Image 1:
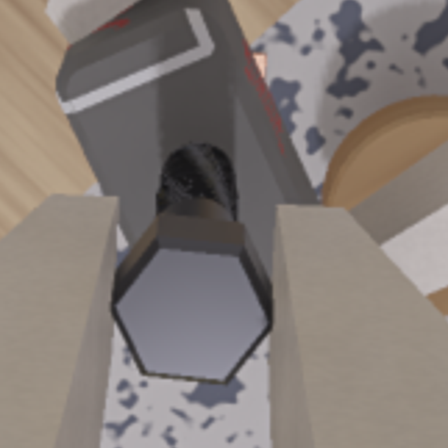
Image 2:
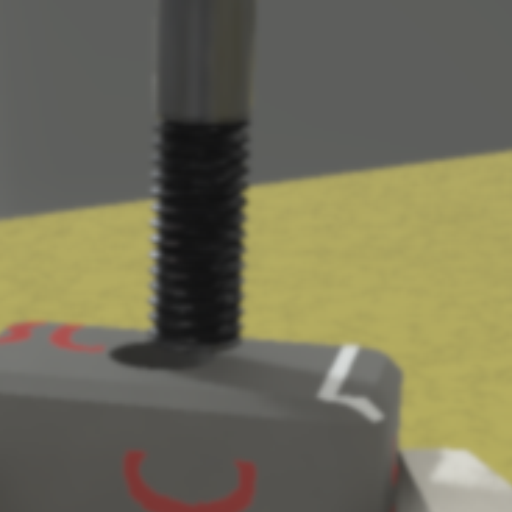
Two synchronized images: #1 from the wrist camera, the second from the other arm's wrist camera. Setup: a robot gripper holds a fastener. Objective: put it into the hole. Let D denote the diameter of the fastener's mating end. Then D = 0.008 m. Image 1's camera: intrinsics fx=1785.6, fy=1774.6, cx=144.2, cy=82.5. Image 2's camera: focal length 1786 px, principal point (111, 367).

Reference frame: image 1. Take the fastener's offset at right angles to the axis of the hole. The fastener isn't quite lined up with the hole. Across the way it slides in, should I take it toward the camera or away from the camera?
away
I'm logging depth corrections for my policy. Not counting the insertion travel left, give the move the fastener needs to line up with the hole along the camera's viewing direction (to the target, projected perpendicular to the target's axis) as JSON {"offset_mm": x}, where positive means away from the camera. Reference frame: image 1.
{"offset_mm": 3.4}
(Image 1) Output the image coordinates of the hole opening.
(197, 203)
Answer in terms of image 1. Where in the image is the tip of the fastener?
(198, 177)
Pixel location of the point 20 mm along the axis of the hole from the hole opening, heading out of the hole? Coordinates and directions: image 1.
(194, 270)
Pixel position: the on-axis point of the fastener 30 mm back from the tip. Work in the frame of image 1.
(193, 280)
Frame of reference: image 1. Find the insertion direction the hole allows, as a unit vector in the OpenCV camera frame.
[0.04, -0.25, 0.97]
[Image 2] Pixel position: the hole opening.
(161, 355)
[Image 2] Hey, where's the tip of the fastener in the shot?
(195, 341)
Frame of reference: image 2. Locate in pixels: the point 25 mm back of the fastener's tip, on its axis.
(205, 28)
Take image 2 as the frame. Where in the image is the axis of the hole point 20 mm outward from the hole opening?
(167, 113)
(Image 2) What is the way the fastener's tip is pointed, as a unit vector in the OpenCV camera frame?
[-0.02, 0.96, 0.28]
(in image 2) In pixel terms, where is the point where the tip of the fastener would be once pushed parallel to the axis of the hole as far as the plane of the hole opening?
(194, 363)
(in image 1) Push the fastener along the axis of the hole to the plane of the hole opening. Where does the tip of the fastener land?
(198, 171)
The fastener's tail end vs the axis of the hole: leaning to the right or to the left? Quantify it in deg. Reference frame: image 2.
0°
